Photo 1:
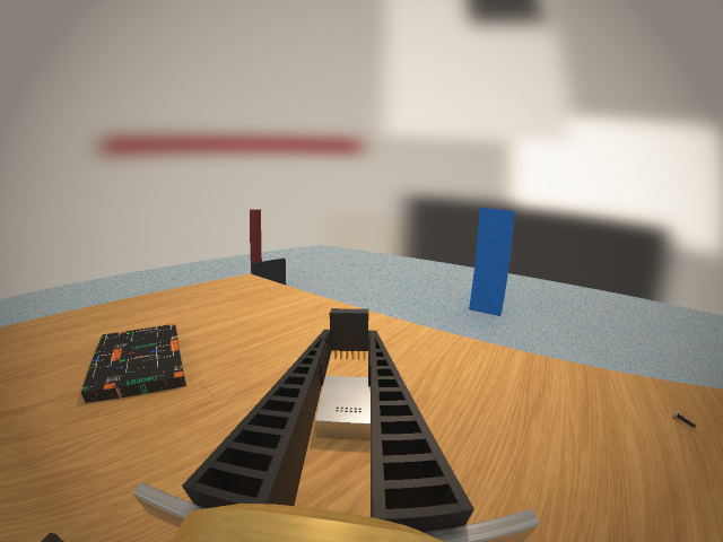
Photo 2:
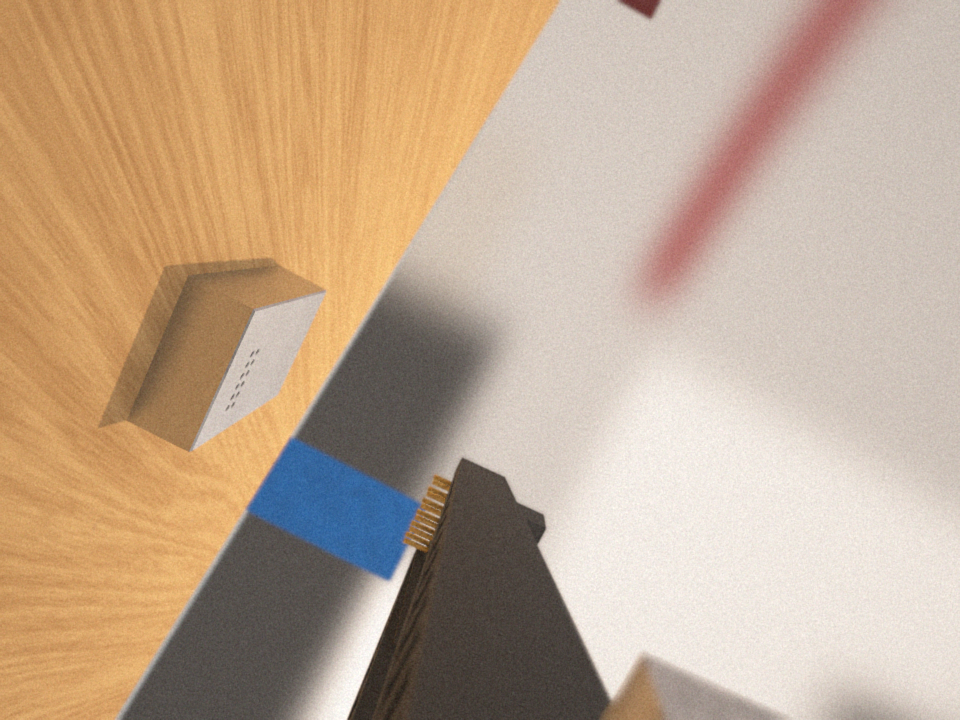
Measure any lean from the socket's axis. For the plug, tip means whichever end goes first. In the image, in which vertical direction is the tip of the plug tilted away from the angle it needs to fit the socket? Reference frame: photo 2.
Down

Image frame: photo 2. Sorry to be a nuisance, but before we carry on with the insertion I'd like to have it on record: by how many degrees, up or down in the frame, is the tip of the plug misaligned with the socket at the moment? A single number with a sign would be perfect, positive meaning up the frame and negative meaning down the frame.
-3°

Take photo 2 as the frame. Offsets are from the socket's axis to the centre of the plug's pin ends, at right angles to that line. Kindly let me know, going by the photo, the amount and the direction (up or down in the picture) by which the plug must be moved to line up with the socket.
Up, 9 mm

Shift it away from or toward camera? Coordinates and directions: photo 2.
Away

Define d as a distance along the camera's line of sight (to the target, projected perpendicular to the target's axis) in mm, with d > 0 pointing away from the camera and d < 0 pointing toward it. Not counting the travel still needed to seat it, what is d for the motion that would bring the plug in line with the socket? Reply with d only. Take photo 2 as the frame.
18

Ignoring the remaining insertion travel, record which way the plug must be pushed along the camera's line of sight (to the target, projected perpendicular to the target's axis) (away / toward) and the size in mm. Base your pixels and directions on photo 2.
Away, 18 mm
